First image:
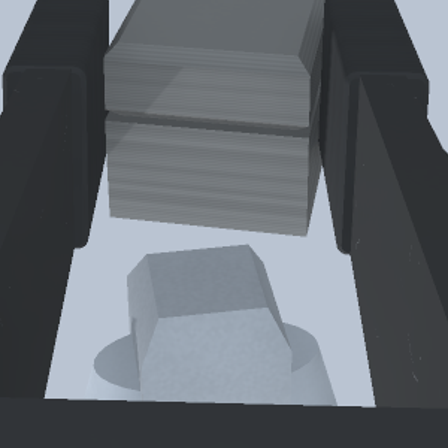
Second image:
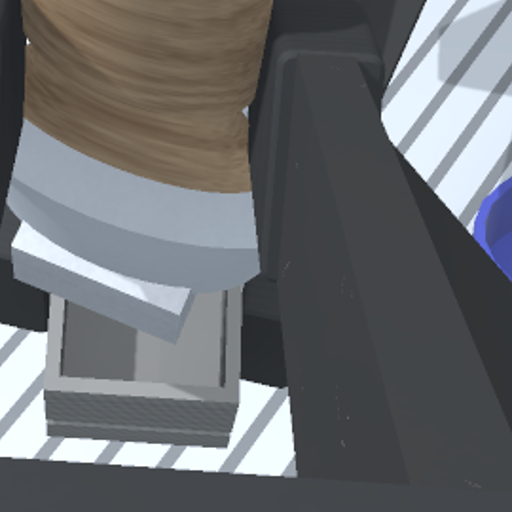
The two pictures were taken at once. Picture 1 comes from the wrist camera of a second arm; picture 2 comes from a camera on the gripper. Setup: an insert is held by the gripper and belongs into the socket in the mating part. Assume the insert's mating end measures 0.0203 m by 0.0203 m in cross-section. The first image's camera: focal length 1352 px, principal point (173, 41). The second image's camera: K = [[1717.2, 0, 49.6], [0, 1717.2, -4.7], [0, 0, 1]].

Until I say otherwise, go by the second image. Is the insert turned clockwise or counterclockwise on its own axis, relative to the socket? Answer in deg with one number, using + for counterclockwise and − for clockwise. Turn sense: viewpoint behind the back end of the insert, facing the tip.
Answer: -19.5
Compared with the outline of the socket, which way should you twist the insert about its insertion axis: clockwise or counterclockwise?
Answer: Twist it counterclockwise.
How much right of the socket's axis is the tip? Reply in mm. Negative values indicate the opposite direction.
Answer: -2.8
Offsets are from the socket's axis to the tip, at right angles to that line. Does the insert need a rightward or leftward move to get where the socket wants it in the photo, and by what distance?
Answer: Rightward, 2.8 mm
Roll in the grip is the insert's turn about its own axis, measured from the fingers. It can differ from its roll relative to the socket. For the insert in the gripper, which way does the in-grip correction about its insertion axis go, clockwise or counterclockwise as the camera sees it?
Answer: counterclockwise
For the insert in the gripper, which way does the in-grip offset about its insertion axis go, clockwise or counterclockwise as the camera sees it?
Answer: clockwise
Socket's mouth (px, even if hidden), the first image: (224, 174)
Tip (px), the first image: (205, 279)
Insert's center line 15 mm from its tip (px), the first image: (206, 364)
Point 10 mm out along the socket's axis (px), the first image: (225, 236)
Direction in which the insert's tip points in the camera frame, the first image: [-0.02, -0.89, -0.45]
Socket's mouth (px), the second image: (145, 302)
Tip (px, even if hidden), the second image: (126, 252)
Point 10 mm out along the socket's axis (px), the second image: (148, 275)
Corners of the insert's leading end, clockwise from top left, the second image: (94, 178), (205, 222), (160, 329), (46, 282)
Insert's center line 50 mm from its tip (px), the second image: (136, 66)
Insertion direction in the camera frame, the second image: [0.02, 0.49, 0.87]
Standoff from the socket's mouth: 17.6 mm
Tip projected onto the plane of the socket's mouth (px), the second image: (124, 300)
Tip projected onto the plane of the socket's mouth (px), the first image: (203, 172)
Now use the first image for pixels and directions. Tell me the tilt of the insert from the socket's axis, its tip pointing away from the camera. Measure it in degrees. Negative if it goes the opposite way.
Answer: 0.0
